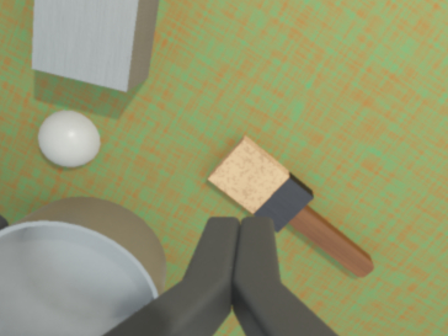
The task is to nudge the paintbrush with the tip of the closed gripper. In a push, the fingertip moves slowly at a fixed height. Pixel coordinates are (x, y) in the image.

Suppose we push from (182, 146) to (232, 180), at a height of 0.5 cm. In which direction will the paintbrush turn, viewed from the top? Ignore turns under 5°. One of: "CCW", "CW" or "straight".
straight
